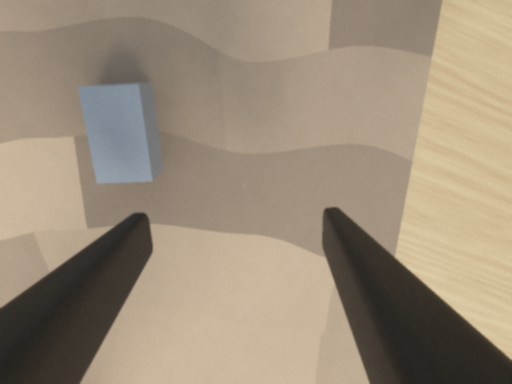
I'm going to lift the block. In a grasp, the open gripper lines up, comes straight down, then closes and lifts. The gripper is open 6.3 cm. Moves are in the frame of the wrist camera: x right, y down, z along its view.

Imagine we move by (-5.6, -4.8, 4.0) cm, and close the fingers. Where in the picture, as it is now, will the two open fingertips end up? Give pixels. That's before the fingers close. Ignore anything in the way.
(59, 123) and (189, 119)

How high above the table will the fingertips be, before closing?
0.6 cm

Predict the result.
It's held firmly, and lifts cleanly.
